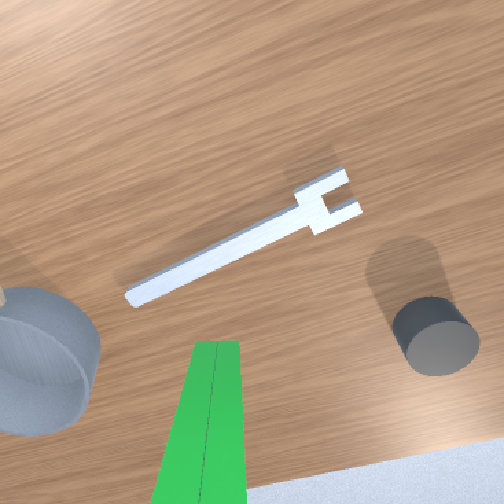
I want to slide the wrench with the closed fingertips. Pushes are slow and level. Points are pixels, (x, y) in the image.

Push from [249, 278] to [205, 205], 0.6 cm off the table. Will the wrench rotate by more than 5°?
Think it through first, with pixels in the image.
In the image, it goes mostly up.
The center of mass is at [242, 243].
The push's line passes left of the center of mass.
Pushing up, left of the center of mass, turns it clockwise.
Answer: Yes
